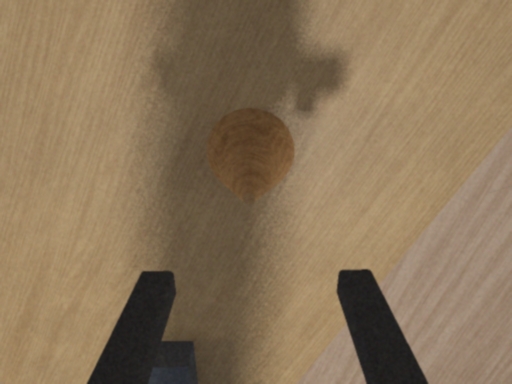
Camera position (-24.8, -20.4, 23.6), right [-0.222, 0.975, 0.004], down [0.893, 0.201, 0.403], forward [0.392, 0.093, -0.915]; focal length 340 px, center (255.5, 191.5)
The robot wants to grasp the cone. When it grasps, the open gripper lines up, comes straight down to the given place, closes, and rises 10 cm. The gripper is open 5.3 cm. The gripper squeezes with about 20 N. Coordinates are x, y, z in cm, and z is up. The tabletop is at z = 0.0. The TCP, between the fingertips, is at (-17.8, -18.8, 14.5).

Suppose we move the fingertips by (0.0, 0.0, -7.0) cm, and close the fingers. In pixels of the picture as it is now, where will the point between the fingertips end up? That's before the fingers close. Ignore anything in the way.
(256, 193)

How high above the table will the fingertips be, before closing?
7.5 cm

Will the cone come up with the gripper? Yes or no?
Yes

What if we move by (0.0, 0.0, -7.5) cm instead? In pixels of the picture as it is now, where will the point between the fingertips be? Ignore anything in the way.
(255, 190)

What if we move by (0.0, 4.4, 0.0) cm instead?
(382, 304)

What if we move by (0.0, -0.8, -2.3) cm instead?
(235, 239)

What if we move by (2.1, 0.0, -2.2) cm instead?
(244, 287)
